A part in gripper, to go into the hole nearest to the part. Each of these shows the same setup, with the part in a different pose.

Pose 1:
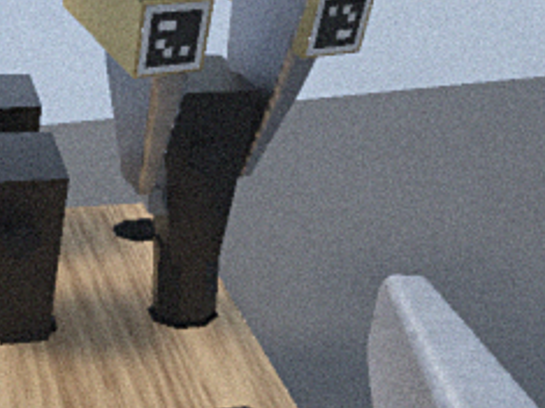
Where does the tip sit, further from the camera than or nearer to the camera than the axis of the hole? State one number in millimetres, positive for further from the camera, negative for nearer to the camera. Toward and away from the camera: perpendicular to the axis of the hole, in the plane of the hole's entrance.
0
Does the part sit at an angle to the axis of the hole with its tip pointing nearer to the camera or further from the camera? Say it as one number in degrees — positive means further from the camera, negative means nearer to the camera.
0
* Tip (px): [184, 307]
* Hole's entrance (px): [182, 312]
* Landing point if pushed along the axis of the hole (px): [183, 311]

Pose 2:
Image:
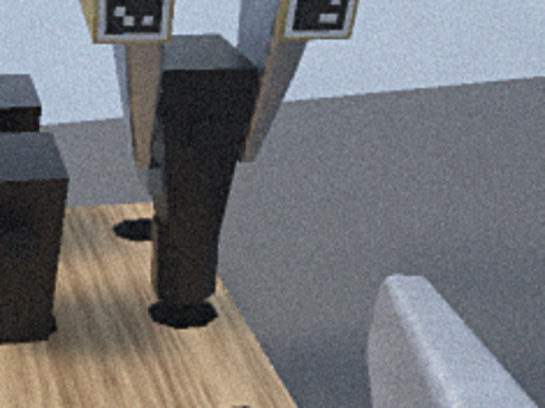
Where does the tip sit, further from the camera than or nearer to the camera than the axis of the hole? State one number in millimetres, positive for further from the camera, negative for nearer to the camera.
0
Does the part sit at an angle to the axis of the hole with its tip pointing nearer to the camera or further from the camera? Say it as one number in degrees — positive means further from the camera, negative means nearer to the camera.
0
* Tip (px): [183, 290]
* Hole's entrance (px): [182, 312]
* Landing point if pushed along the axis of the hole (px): [182, 311]

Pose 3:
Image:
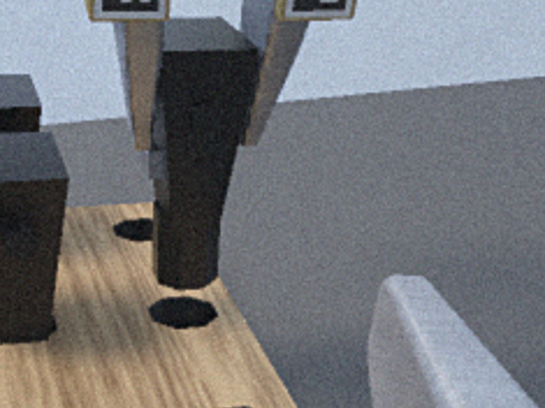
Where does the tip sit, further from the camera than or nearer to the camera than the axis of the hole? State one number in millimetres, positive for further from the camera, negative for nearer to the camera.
0
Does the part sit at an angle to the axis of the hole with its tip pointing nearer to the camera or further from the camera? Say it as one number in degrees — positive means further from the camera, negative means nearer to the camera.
0
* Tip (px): [184, 276]
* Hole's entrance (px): [182, 312]
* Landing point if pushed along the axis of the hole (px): [183, 311]

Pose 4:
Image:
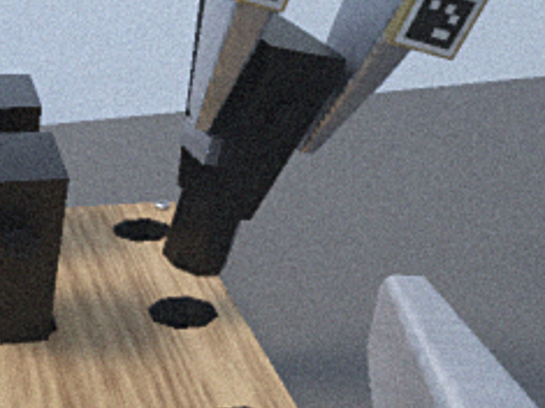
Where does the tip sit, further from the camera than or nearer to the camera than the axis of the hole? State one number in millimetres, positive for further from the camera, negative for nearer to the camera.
1
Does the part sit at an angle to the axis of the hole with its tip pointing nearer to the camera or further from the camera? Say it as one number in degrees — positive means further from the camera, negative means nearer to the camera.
0
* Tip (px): [192, 261]
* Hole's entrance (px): [182, 312]
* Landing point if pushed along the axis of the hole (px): [190, 310]

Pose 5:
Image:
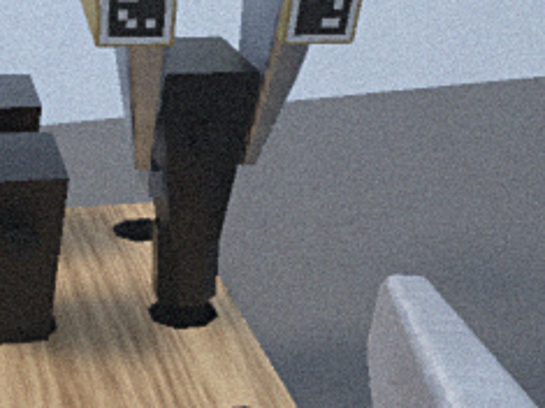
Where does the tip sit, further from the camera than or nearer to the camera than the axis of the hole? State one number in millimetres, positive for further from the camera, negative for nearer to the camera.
0
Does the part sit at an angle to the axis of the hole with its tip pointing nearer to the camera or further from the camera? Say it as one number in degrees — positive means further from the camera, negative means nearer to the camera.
0
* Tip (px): [183, 292]
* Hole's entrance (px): [182, 312]
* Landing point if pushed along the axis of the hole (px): [182, 311]

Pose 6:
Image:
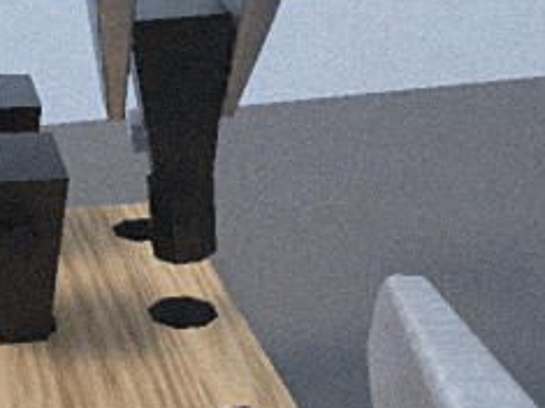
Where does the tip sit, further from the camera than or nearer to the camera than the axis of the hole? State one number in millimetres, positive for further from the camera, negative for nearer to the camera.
0
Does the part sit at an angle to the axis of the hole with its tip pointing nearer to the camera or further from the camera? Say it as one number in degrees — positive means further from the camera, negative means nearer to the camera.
1
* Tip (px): [184, 250]
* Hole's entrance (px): [182, 312]
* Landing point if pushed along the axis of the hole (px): [181, 311]

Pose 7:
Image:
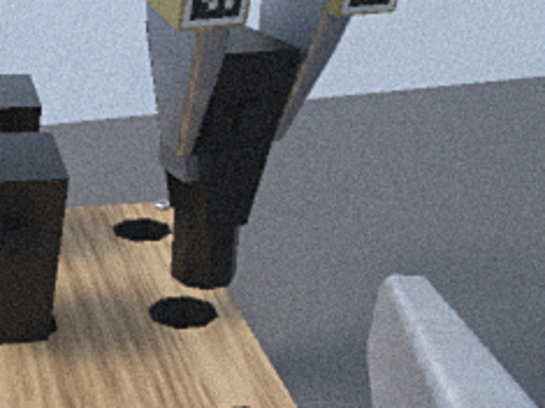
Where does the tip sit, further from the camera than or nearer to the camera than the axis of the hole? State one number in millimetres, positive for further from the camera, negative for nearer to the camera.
2
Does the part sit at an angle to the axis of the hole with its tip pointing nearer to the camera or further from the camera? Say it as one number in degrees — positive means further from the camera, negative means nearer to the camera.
0
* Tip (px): [202, 276]
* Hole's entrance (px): [182, 312]
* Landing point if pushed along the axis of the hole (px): [201, 309]

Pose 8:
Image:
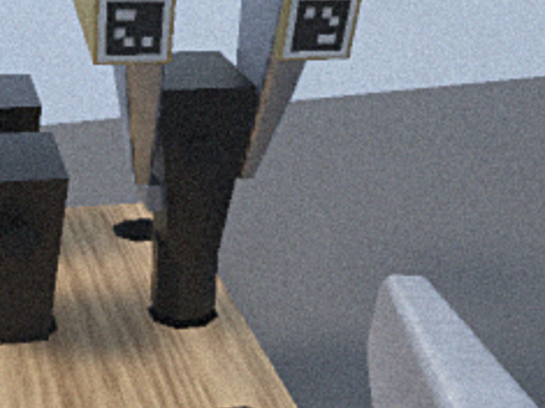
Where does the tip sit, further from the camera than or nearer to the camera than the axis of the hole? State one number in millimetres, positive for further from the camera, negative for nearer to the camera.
0
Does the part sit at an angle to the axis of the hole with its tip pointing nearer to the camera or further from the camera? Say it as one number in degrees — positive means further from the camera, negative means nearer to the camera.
0
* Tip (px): [183, 305]
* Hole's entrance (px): [182, 312]
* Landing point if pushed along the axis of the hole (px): [182, 312]
